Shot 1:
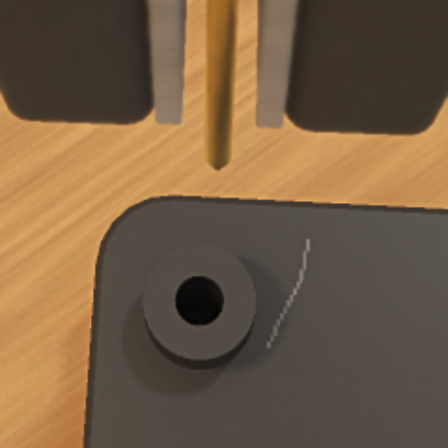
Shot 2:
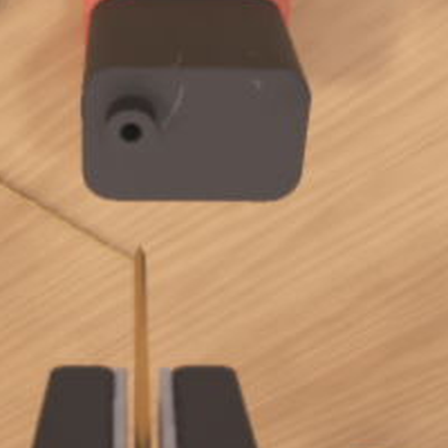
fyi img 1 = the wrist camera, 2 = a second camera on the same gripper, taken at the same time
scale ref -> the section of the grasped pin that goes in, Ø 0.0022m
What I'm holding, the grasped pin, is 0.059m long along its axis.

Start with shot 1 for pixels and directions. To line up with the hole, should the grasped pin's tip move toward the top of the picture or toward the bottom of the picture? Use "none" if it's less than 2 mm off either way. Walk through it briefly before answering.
Tip at (217, 168), hole at (199, 300)
Gap along the axis ≈ 44.0 mm
Pushed straight in, it lands at (214, 273)
Its miss has a component of 27.5 px toward the top of the picture
Scale that way ≈ 9.92 px/mm
Offset = 27.5 / 9.92 = 2.8 mm
=> Down
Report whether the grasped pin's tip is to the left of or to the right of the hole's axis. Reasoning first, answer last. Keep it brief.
Tip at (217, 168), hole at (199, 300)
Gap along the axis ≈ 44.0 mm
Pushed straight in, it lands at (214, 273)
Its miss has a component of 15.1 px right
Scale that way ≈ 9.67 px/mm
Offset = 15.1 / 9.67 = 1.6 mm
=> Right
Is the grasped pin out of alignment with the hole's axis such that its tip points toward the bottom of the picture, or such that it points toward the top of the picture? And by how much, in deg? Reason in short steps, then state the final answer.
Tip at (217, 168)
30 mm back along its center line: (222, 15)
If it were straight, that would be at (221, 57)
The difference has a component of 42.1 px toward the top of the picture
At about 14.44 px/mm, that's 42.1 / 14.44 = 2.9 mm
Its tail end leans asin(2.9 / 30) = 6° that way, so its tip points toward the bottom of the picture
=> Down, 6°
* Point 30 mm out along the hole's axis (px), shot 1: (199, 239)
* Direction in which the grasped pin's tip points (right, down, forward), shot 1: [0.02, 0.54, 0.84]
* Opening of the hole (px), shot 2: (130, 132)
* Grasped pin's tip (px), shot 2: (139, 246)
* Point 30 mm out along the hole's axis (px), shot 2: (131, 212)
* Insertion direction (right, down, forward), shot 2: [0.00, -0.49, 0.87]
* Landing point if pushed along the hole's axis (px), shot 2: (137, 121)
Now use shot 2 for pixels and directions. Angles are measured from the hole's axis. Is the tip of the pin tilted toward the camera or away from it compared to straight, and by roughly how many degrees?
Away from the camera, 6°
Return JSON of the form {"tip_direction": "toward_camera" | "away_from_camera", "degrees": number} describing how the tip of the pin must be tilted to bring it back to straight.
{"tip_direction": "toward_camera", "degrees": 6}
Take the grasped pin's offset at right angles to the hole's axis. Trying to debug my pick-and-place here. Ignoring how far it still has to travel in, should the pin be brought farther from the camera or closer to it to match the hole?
Farther
